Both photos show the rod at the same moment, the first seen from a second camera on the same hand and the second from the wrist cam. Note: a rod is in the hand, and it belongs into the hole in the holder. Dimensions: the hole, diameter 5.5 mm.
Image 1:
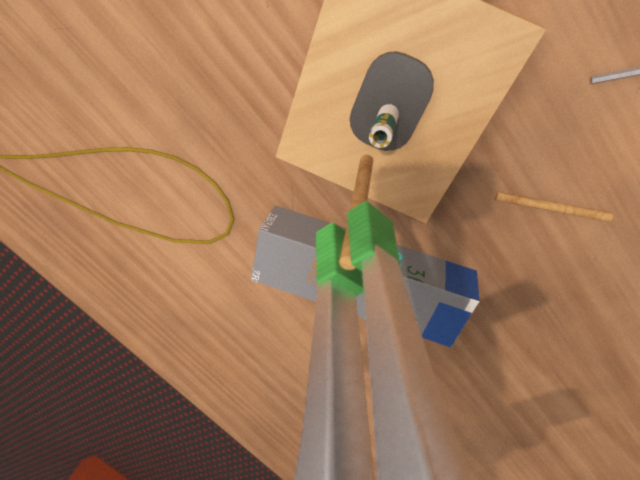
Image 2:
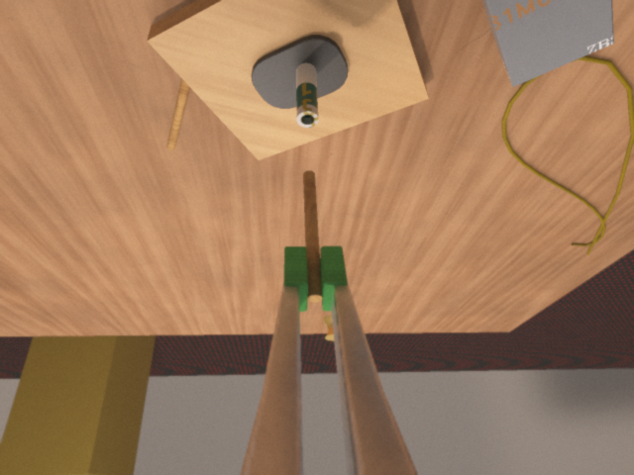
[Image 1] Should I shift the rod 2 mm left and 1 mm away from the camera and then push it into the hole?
No. That move goes the wrong way. Tilt the rod's tail end 5 deg left and 4 deg toward the camera, pivoting on its tip. Move the rod 2 mm right and 1 mm away from the camera. Then push it straight in.
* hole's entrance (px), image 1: (380, 137)
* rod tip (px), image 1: (366, 160)
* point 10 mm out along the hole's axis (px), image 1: (376, 146)
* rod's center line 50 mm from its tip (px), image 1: (348, 260)
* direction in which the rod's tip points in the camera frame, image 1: [0.17, -0.62, 0.76]
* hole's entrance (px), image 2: (307, 119)
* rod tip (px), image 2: (309, 174)
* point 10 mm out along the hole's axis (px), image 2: (308, 138)
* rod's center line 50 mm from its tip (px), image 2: (314, 296)
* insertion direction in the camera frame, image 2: [-0.03, -0.86, 0.50]
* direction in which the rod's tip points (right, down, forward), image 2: [-0.04, -0.80, 0.60]
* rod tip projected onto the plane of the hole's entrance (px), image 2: (307, 123)
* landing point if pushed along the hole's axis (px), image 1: (377, 133)
